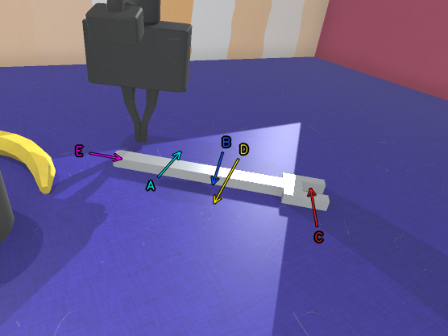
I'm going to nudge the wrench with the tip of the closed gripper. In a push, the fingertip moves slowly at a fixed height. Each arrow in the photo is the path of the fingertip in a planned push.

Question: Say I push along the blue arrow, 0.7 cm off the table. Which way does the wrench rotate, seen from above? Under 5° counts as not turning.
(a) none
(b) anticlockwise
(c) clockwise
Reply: b
